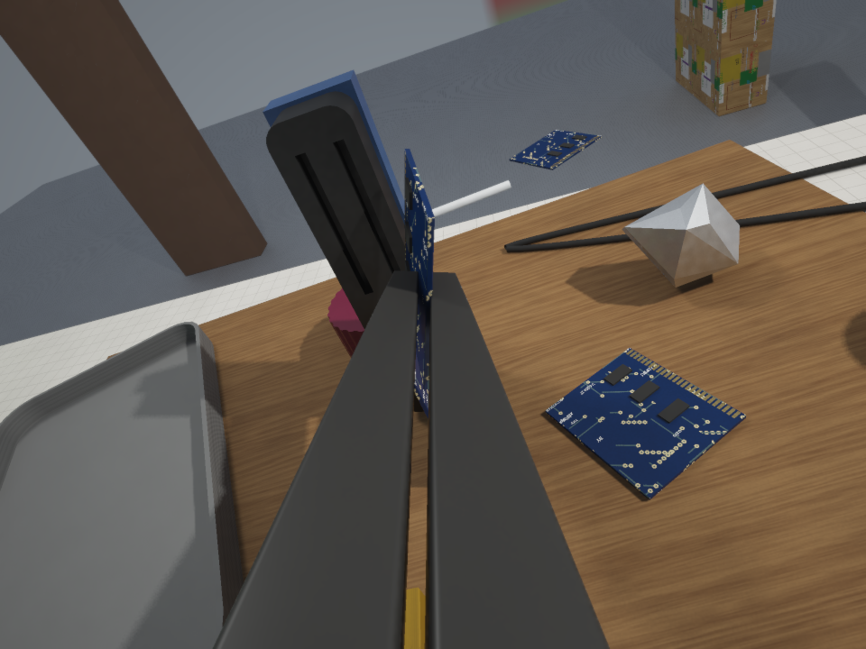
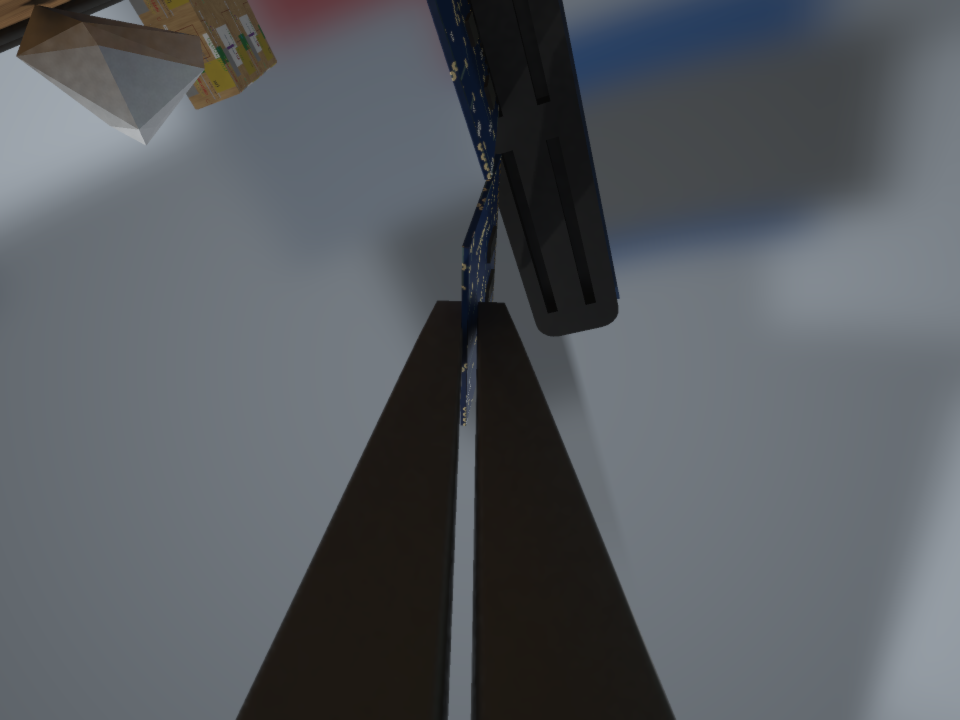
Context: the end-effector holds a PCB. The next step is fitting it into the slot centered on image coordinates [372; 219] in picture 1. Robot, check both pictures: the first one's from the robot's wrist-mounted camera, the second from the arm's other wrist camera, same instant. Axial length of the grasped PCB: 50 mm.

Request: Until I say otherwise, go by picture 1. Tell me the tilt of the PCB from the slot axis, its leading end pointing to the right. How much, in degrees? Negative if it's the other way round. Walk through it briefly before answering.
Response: Leading end at (407, 229)
30 mm back along its center line: (418, 275)
If it were straight, that would be at (408, 278)
The difference has a component of 10.2 px to the right
At about 3.42 px/mm, that's 10.2 / 3.42 = 3.0 mm
Its rear end leans asin(3.0 / 30) = 6° that way, so its leading end points to the left
So: -6
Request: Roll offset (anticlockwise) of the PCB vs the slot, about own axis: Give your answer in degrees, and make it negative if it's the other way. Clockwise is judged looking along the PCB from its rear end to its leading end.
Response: -20
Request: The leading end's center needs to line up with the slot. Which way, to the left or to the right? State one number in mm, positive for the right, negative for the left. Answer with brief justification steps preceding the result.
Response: Leading end at (407, 229), slot at (372, 219)
Gap along the axis ≈ 5.4 mm
Pushed straight in, it lands at (406, 222)
Its miss has a component of 34.1 px to the right
Scale that way ≈ 2.91 px/mm
Offset = 34.1 / 2.91 = 11.7 mm
So: -11.7
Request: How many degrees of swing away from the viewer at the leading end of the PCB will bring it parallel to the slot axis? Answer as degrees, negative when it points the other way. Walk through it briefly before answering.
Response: If it were straight, the PCB would be seen about 28° from end-on
It's seen about 27° from end-on
Its rear end leans 28 - 27 = 1° toward the viewer, so its leading end points away from the viewer
So: -1
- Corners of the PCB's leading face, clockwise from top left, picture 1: (404, 150), (409, 150), (409, 295), (405, 295)
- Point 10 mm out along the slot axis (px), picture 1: (371, 233)
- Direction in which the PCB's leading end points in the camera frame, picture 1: [-0.16, -0.60, 0.78]
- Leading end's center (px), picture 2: (493, 243)
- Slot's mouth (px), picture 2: (532, 240)
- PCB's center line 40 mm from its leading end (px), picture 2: (471, 323)
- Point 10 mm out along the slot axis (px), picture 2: (532, 256)
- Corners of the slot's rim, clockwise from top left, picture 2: (500, 153), (512, 150), (558, 311), (547, 313)
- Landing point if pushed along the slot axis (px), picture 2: (494, 235)
